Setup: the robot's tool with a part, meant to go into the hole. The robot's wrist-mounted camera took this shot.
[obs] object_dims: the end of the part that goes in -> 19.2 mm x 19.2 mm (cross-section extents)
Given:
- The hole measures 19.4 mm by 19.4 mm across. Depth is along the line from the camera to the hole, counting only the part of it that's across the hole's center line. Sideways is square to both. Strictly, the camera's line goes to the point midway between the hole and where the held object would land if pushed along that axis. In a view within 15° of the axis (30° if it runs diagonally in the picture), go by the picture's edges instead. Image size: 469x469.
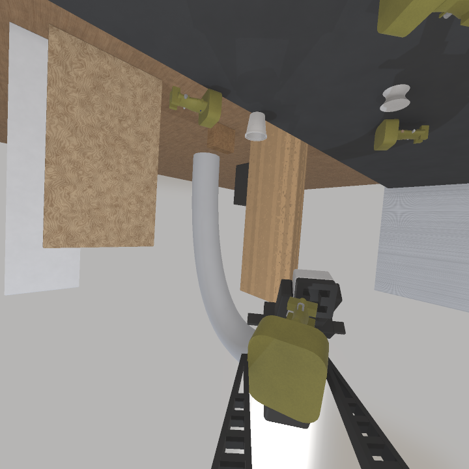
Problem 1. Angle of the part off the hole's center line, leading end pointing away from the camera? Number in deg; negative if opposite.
8

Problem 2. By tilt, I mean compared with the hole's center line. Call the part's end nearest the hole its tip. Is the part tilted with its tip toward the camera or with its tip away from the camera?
It's tilted 8° with its tip away from the camera.

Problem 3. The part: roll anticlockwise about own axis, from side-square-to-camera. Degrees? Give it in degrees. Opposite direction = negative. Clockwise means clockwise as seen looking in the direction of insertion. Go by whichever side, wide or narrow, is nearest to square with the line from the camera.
7

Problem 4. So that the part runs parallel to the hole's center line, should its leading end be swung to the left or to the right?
left

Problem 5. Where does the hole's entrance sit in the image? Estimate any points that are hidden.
(315,300)

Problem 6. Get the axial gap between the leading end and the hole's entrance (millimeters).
11

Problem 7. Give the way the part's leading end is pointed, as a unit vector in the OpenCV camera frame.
[0.43, -0.24, 0.87]

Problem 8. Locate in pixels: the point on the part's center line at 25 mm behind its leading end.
(296,332)

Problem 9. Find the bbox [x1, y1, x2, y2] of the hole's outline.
[301, 288, 329, 312]

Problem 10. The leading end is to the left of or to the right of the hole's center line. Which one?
left

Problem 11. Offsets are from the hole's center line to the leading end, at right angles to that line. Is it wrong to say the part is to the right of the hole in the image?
Yes

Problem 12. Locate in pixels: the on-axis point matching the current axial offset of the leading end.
(318,309)

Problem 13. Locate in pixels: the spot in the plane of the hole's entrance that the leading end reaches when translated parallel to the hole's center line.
(300,302)

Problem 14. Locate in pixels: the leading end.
(302,311)
